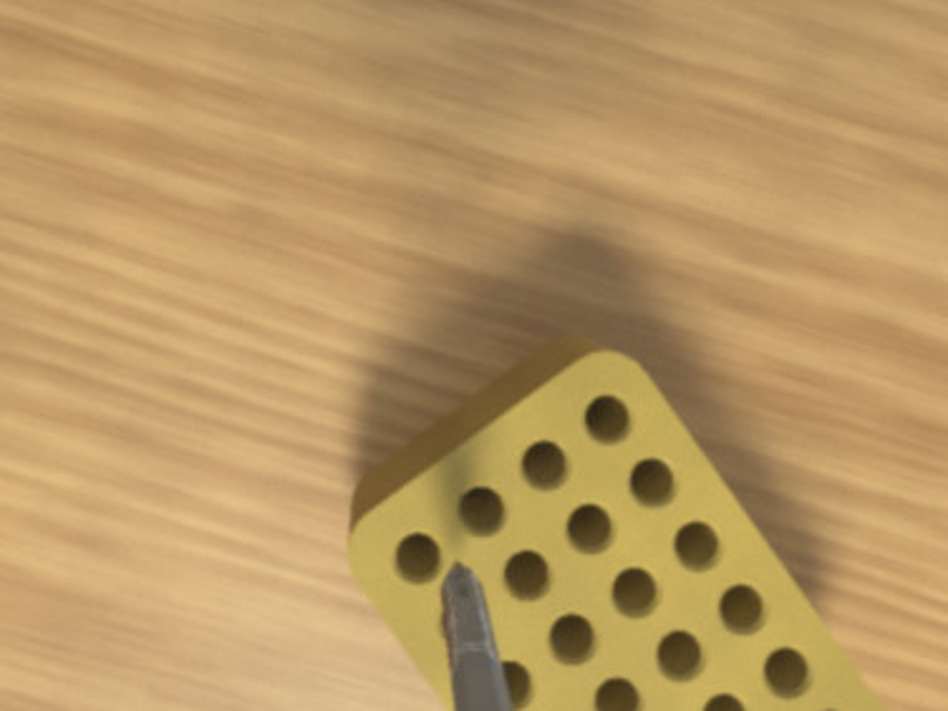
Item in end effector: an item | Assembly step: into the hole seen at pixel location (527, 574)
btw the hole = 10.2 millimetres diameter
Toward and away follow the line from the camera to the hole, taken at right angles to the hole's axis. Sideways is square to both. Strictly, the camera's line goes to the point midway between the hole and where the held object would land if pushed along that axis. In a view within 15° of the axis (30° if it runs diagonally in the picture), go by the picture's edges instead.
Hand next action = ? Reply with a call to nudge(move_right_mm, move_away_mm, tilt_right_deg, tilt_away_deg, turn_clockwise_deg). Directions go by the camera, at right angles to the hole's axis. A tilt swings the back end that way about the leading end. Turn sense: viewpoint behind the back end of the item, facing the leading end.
nudge(14.0, 8.9, 2, 0, 0)

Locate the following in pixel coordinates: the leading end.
(456, 562)

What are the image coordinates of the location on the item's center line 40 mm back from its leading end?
(477, 677)

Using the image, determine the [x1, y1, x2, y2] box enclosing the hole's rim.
[505, 551, 549, 597]

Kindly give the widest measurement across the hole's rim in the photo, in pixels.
46 px

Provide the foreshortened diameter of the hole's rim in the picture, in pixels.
45 px

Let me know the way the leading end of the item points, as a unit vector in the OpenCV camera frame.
[0.01, 0.00, 1.00]

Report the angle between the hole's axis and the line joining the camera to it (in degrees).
28 degrees

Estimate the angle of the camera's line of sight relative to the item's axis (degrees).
26 degrees

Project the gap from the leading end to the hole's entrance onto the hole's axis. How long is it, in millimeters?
1.3 mm

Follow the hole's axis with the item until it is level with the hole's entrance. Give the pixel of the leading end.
(455, 559)
